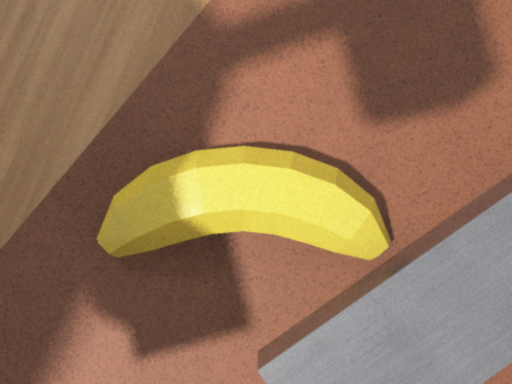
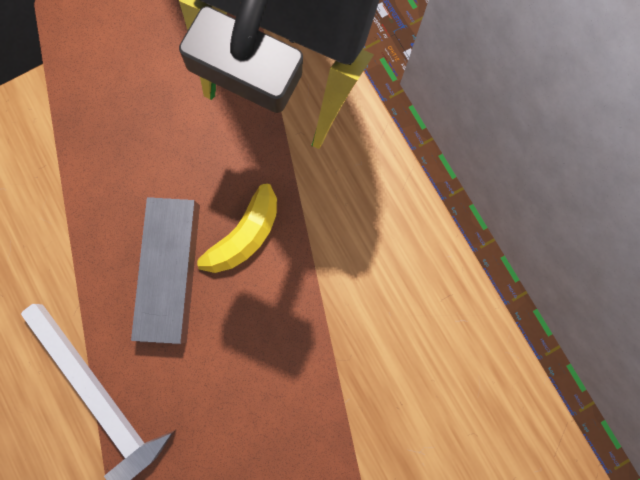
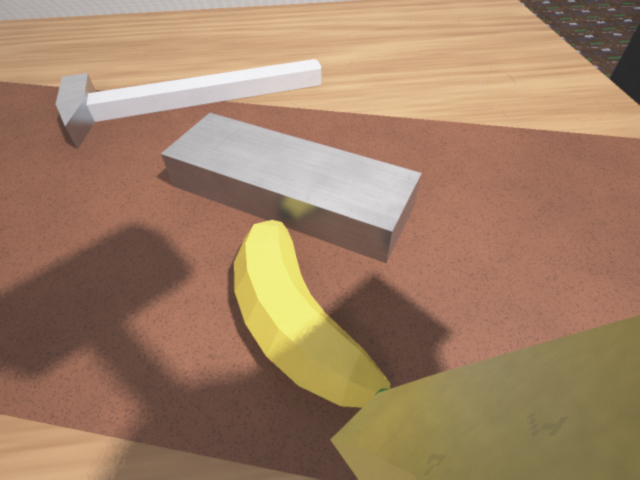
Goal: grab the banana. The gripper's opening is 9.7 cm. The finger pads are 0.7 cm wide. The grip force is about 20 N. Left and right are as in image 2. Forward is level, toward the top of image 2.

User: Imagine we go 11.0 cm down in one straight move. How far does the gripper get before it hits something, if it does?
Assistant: All the way
